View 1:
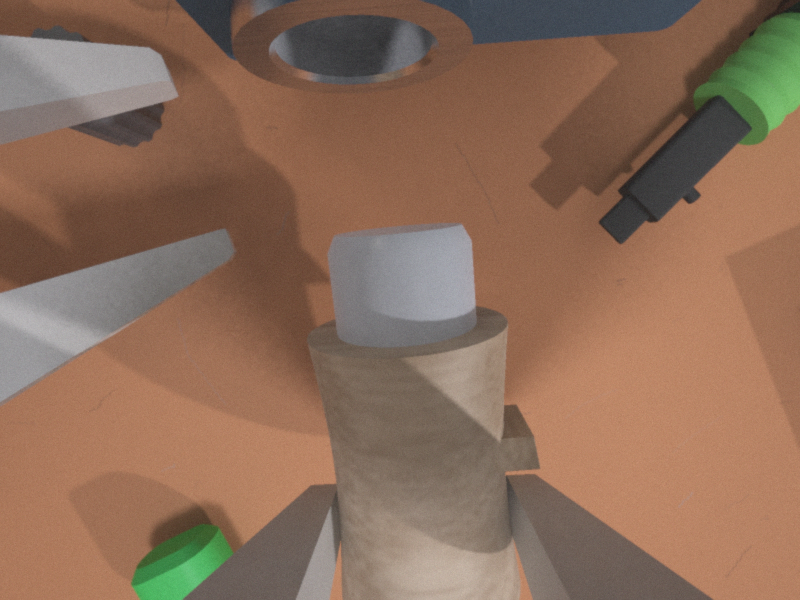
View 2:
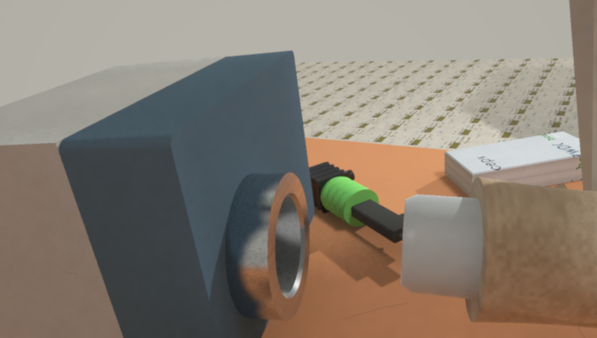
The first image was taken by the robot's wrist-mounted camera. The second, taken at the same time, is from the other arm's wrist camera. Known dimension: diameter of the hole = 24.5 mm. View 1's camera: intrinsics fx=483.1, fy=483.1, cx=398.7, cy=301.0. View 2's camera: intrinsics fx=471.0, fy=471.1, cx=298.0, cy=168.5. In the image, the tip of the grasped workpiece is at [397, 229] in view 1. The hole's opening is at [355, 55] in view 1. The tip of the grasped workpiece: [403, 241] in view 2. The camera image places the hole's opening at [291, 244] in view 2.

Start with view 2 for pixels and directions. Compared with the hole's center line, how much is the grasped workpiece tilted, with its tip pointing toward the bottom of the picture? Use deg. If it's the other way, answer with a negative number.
-4
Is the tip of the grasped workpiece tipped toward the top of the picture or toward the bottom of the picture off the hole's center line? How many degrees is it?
Up, 4°
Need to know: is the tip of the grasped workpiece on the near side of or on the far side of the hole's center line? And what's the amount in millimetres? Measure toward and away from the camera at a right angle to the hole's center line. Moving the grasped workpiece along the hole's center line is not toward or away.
Far side, 5 mm
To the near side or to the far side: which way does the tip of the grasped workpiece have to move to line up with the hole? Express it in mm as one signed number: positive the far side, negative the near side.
-5
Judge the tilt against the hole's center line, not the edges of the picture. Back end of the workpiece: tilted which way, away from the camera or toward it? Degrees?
Away from the camera, 4°
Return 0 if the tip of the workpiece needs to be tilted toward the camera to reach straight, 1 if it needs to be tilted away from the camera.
1
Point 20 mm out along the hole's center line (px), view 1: [363, 184]
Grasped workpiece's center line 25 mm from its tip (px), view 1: [410, 370]
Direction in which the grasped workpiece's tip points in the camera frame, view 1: [-0.09, -0.97, -0.20]
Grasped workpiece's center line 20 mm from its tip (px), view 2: [488, 249]
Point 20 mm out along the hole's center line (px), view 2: [370, 246]
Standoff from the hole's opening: 27 mm
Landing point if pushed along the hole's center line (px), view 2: [297, 240]
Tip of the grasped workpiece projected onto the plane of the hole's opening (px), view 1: [387, 57]
